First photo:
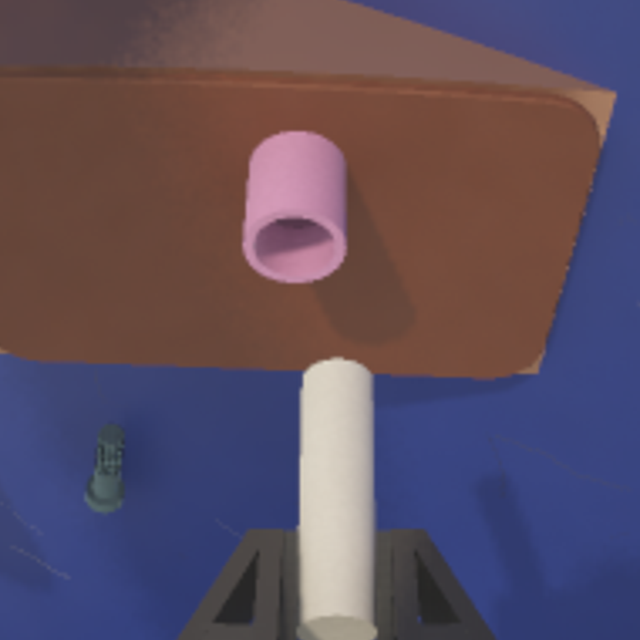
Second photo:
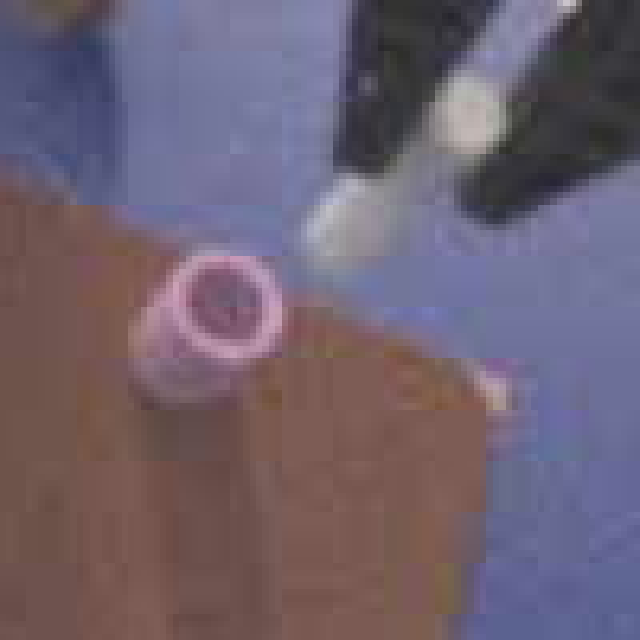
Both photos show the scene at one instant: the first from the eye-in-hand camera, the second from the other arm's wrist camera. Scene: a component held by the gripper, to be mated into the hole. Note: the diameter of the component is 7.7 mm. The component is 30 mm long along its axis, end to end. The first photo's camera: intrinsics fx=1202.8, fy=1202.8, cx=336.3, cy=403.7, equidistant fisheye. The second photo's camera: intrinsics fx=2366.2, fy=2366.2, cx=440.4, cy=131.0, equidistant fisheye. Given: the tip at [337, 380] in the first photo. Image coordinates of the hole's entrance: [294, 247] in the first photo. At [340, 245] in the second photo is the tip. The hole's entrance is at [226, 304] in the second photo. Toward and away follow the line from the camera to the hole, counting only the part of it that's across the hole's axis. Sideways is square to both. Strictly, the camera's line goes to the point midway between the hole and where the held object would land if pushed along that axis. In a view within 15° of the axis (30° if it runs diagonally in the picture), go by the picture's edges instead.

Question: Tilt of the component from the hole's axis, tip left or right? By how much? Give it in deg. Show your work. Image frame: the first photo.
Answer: Tip at [337, 380]
30 mm back along its center line: [336, 629]
If it were straight, that would be at [336, 625]
The difference has a component of 0.2 px right
At about 10.41 px/mm, that's 0.2 / 10.41 = 0.0 mm
Its rear end leans asin(0.0 / 30) = 0° that way
Final answer: 0 degrees
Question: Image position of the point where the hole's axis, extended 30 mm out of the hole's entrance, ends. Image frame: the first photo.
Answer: [287, 449]
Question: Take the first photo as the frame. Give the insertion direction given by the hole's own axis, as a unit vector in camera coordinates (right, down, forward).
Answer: [0.00, -0.79, 0.61]
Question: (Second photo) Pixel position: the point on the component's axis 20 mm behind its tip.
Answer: [419, 160]
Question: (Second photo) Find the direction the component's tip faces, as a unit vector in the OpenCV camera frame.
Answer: [-0.41, 0.44, 0.80]
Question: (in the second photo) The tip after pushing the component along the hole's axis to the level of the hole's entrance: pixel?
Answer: [270, 324]
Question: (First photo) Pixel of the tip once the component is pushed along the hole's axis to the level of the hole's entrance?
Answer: [338, 250]
